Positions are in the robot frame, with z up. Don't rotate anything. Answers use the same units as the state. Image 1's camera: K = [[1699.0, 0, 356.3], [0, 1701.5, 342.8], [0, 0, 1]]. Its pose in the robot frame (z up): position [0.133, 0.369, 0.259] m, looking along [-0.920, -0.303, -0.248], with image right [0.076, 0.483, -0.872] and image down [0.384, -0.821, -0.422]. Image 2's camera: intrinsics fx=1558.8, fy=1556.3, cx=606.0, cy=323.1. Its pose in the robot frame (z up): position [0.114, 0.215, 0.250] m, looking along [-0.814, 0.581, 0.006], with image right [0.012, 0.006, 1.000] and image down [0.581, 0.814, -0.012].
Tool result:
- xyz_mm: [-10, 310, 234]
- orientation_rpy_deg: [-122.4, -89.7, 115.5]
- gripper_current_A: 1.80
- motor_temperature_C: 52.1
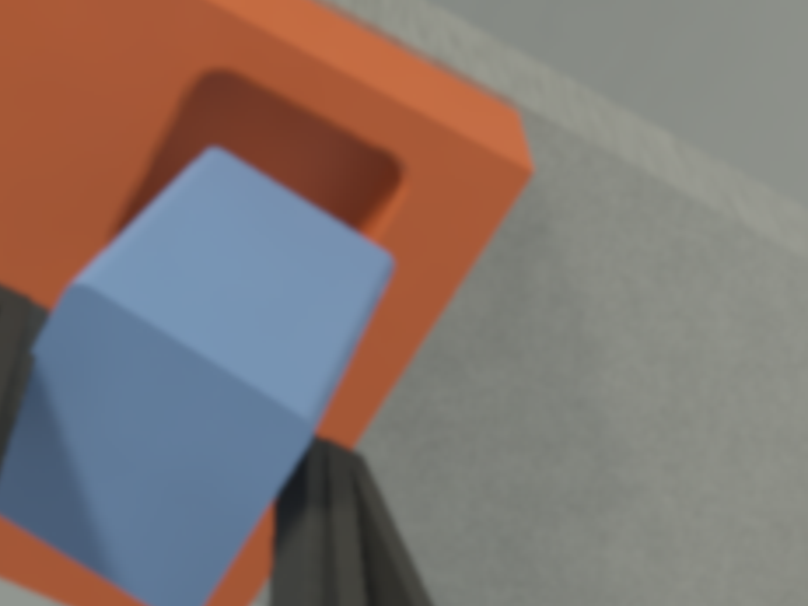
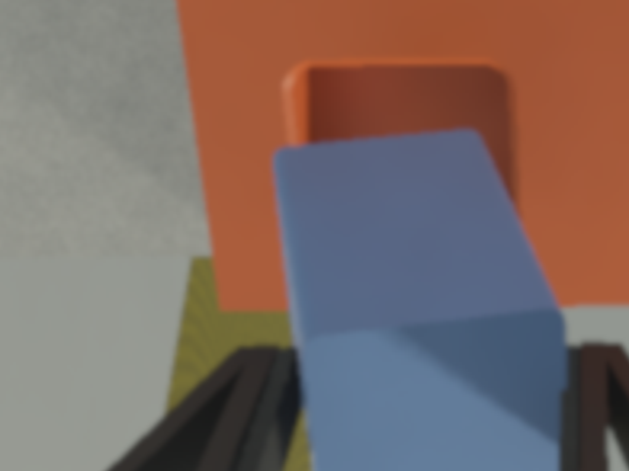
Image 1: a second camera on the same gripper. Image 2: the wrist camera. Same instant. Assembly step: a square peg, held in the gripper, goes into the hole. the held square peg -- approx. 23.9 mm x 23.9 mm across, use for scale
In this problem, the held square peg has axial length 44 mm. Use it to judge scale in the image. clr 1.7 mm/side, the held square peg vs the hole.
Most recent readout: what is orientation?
[-122.4, -89.7, 115.5]
